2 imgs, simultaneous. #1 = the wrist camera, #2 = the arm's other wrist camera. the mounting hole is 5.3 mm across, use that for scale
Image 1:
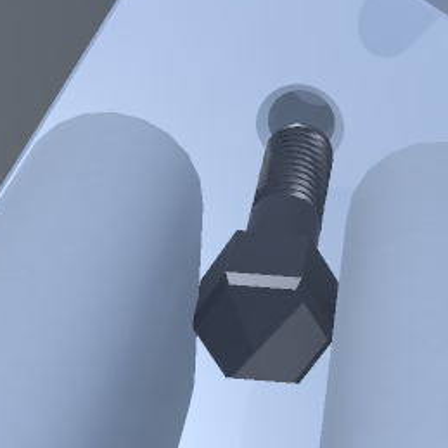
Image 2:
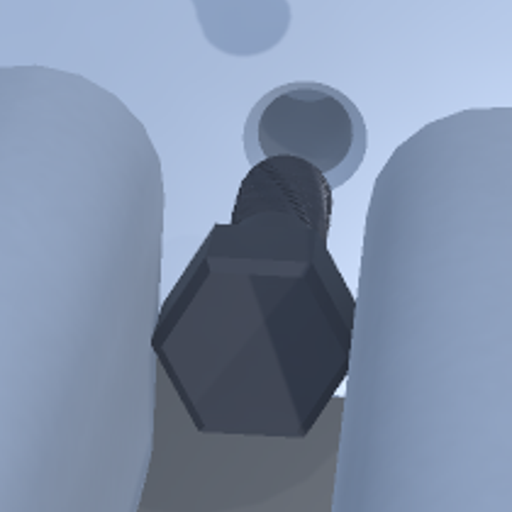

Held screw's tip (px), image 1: (300, 150)
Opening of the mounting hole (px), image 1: (299, 125)
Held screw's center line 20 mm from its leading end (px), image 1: (264, 321)
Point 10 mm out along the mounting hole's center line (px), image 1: (279, 178)
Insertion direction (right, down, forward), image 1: [0.13, -0.27, 0.96]
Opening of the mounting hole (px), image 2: (305, 138)
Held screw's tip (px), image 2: (285, 198)
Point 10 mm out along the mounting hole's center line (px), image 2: (301, 221)
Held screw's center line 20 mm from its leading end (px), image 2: (256, 342)
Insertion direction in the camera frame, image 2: [0.00, -0.29, 0.96]
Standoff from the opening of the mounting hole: 6.3 mm
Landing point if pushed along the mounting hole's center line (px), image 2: (288, 148)
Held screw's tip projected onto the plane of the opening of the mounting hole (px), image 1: (311, 119)
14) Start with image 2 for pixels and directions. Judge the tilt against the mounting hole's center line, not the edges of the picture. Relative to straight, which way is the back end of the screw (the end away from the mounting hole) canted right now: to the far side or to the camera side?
Camera side
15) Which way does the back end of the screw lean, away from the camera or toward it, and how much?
Toward the camera, 8 degrees.
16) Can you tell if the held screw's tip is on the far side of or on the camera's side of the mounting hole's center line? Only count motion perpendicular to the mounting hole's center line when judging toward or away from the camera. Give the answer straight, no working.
Far side
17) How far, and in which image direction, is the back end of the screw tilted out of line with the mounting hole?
2° to the left
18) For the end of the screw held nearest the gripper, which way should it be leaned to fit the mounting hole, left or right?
right
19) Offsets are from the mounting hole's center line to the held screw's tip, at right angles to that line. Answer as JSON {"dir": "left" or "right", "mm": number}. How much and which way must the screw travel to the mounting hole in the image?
{"dir": "right", "mm": 0.9}
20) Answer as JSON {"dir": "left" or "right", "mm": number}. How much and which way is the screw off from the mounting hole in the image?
{"dir": "left", "mm": 0.9}
